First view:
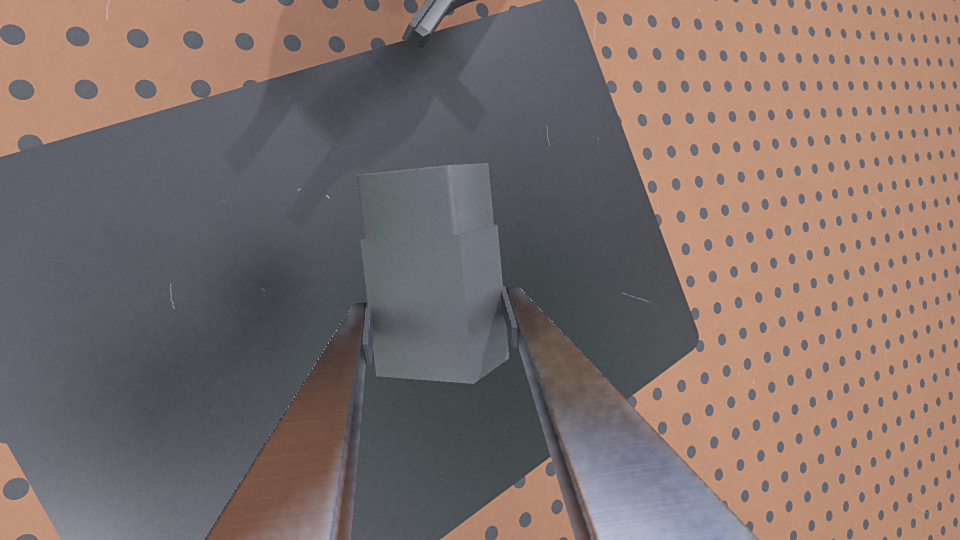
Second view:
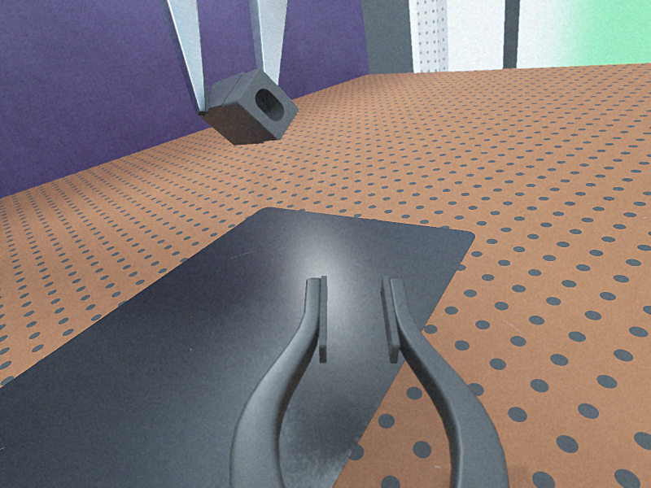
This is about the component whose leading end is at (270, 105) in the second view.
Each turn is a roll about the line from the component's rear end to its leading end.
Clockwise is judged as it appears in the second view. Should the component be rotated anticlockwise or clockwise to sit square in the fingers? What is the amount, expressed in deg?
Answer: anticlockwise, 32°
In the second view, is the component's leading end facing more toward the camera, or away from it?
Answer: toward
